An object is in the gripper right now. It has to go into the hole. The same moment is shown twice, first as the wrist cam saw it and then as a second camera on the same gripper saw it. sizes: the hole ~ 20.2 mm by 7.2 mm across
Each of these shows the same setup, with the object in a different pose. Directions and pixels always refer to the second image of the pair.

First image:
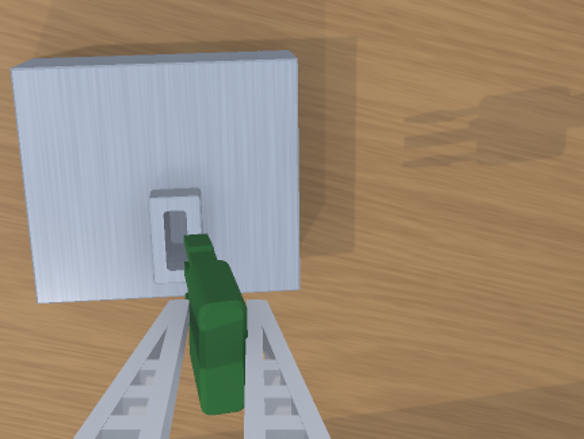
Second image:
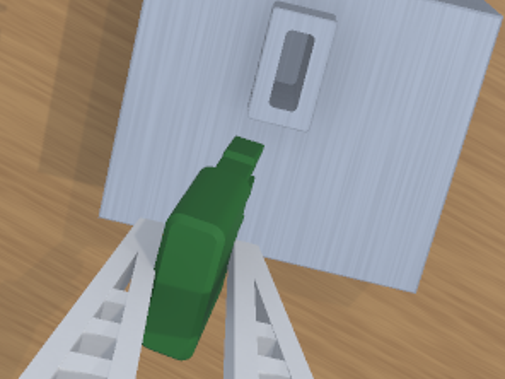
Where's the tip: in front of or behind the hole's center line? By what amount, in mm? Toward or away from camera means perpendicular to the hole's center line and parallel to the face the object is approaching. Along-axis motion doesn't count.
behind, 10 mm
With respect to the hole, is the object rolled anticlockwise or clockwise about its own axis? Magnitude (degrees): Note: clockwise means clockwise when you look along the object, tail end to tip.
clockwise, 2°
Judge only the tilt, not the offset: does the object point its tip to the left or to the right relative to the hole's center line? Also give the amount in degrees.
right, 9°
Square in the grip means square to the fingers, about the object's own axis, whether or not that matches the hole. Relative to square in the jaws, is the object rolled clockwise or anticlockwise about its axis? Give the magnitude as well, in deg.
0°
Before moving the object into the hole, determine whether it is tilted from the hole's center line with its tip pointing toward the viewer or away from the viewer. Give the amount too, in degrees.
away, 1°
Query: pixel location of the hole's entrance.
(291, 71)
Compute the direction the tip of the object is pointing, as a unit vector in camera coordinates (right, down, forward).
[0.21, -0.20, 0.96]

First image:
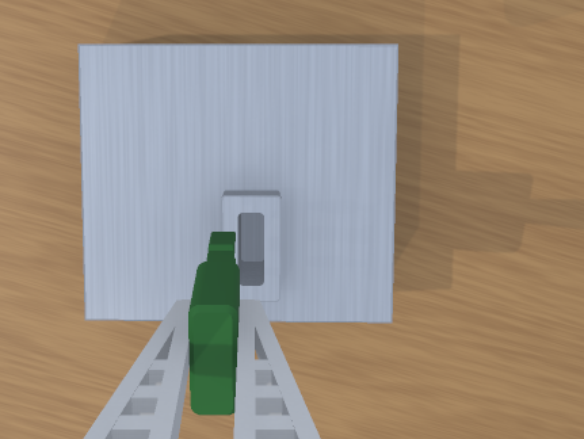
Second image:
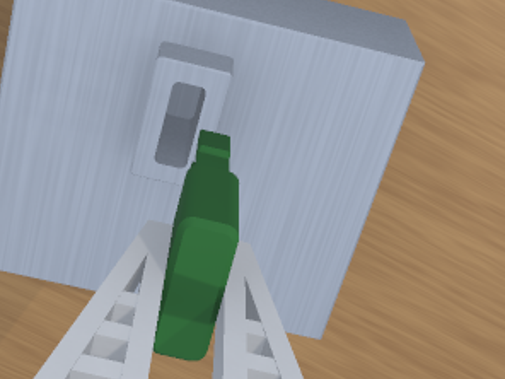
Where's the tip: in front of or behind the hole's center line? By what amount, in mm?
behind, 1 mm
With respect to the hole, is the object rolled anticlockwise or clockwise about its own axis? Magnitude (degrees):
0°
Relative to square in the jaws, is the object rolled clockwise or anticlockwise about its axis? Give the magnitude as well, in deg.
0°
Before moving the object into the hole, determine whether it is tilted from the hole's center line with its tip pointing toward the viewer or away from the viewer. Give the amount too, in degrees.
away, 8°
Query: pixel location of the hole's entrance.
(179, 126)
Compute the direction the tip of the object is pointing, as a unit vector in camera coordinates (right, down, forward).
[0.00, -0.23, 0.97]

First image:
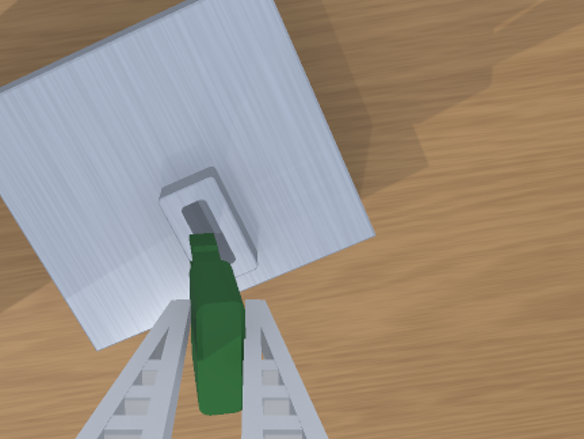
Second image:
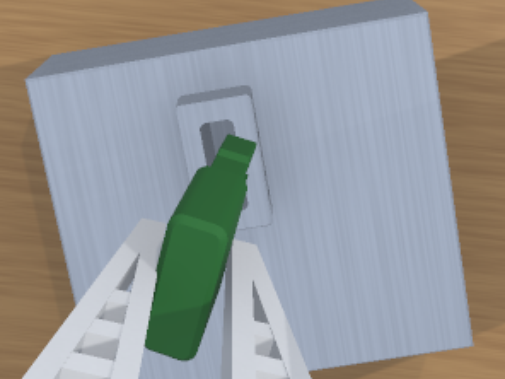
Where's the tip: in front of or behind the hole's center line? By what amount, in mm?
in front, 2 mm
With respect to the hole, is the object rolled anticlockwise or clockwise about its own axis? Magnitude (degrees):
clockwise, 24°
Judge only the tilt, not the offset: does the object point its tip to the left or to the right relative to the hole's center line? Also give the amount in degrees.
right, 9°
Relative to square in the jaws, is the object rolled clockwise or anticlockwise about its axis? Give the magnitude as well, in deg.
0°
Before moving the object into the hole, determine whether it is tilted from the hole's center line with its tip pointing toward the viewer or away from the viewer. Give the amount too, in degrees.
toward, 3°
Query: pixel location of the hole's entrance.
(224, 167)
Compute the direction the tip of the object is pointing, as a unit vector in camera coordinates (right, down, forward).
[0.16, -0.20, 0.97]

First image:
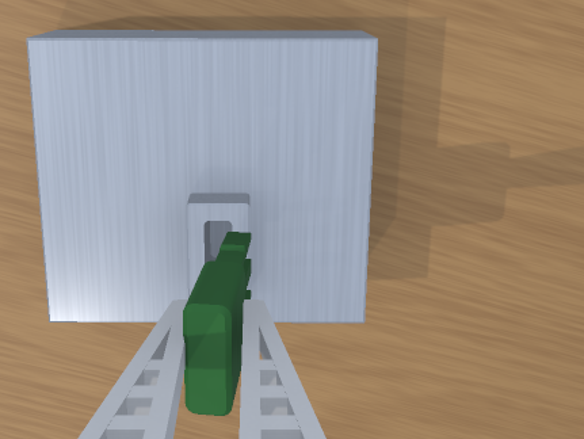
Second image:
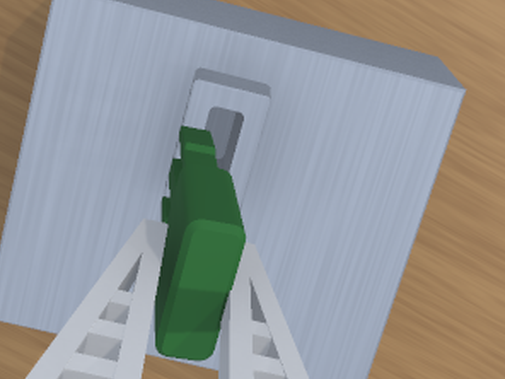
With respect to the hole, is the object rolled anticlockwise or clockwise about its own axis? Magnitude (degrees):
0°
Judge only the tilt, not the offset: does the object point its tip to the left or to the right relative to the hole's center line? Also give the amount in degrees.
left, 7°
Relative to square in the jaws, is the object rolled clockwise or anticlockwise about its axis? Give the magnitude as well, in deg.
0°
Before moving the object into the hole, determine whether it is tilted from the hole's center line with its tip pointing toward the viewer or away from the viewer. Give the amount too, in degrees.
toward, 1°
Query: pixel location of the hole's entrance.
(215, 154)
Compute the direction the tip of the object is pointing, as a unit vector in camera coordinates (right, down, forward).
[-0.12, -0.26, 0.96]
